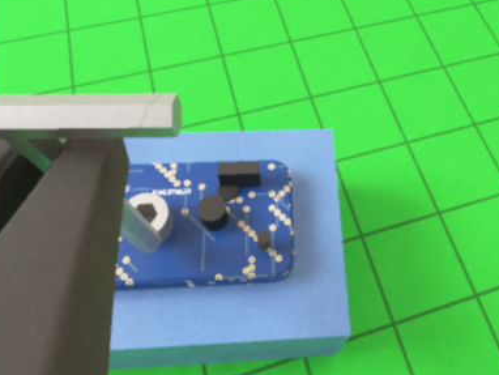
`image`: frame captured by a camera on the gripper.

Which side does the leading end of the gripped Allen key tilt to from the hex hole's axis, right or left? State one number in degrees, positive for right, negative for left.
+4.0
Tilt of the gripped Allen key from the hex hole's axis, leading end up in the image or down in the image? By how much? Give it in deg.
2.3 degrees up
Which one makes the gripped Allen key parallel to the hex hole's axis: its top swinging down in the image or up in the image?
Up
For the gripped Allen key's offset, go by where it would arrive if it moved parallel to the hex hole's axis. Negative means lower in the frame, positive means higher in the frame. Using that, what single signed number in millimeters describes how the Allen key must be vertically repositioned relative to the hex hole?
+7.3 mm
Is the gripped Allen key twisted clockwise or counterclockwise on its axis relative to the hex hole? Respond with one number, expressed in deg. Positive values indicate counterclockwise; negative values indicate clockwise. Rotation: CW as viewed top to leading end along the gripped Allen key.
-3.3
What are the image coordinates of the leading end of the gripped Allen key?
[150, 242]
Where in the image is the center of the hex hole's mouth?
[144, 214]
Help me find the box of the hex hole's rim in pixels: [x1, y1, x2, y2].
[130, 203, 157, 226]
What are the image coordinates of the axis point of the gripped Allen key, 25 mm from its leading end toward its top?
[113, 208]
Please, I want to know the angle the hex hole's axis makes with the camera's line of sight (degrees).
24.7
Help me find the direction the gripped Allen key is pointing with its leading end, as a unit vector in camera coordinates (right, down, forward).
[0.01, 0.50, 0.87]
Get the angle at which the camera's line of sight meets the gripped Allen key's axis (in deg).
23.3
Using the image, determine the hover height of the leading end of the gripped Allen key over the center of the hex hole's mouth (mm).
1.4
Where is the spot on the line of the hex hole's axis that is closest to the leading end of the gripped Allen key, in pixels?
[142, 212]
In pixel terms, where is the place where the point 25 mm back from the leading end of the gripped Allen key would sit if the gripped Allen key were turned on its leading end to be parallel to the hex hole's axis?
[123, 203]
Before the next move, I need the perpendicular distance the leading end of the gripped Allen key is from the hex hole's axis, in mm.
7.9
